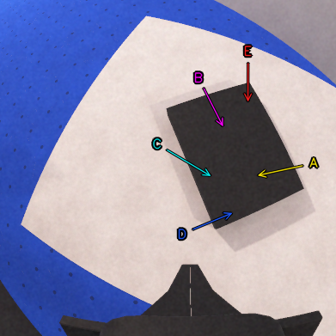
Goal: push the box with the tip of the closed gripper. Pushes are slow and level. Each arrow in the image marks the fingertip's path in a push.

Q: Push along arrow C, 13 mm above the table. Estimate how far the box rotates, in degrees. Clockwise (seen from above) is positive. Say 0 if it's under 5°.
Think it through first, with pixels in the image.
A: The push goes from (166, 149) to (209, 175).
In the image, it goes mostly right.
The center of mass is at (234, 149).
The push's line passes below the center of mass.
Pushing right, below the center of mass, turns it counterclockwise.
Answer: -16
